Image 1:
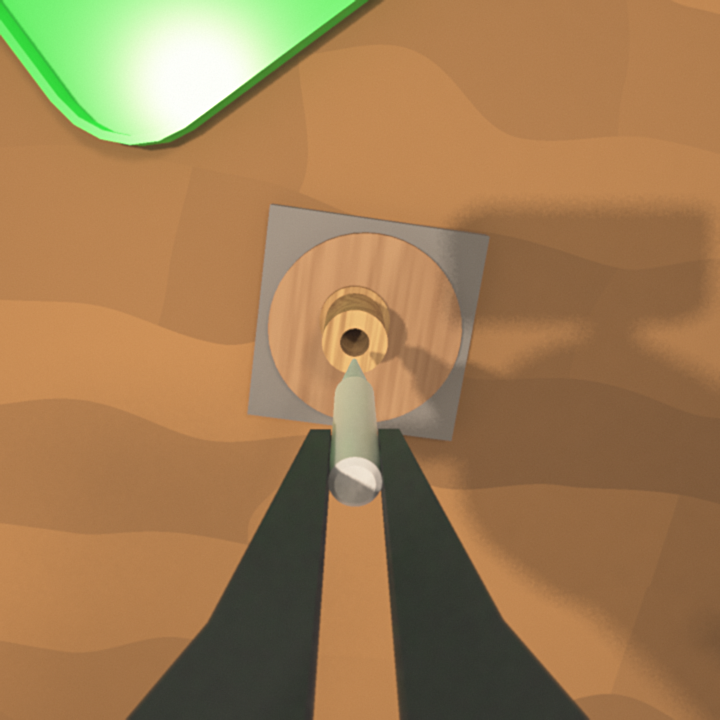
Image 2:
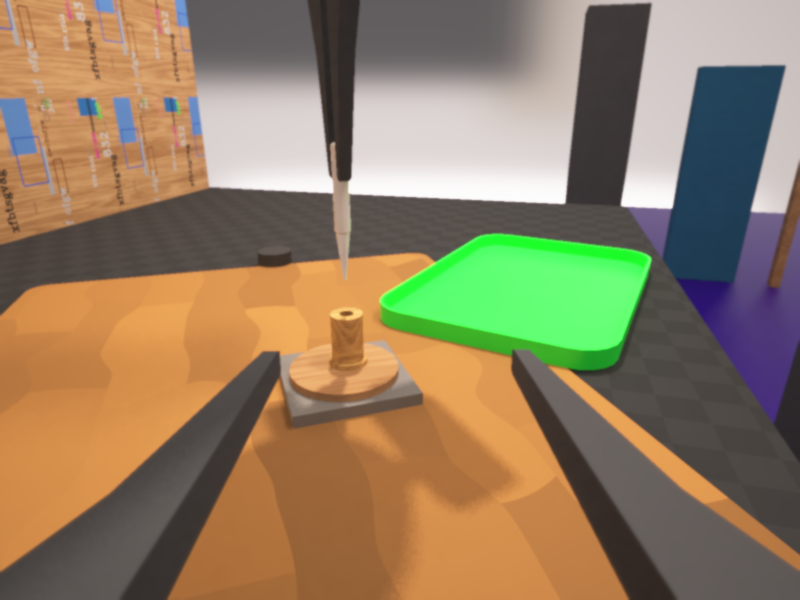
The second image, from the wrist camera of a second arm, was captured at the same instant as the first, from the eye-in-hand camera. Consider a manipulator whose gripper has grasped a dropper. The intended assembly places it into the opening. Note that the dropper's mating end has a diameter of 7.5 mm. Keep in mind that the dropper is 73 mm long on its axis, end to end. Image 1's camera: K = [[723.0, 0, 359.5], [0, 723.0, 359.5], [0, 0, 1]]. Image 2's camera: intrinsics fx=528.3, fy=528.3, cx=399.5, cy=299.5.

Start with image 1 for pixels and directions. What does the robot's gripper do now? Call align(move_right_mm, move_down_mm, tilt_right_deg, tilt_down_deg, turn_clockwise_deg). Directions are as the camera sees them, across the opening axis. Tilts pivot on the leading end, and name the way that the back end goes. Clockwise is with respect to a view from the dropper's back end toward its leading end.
align(0.2, 0.0, 0, 0, 0)
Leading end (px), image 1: (354, 361)
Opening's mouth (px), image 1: (354, 342)
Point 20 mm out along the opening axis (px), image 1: (355, 361)
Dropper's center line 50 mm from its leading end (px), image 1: (354, 432)
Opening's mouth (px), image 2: (346, 313)
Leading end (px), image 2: (344, 279)
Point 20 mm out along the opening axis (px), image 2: (345, 280)
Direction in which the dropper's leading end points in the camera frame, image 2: [0.00, 0.93, 0.36]
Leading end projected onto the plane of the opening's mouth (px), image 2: (346, 313)
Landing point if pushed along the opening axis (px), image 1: (354, 342)
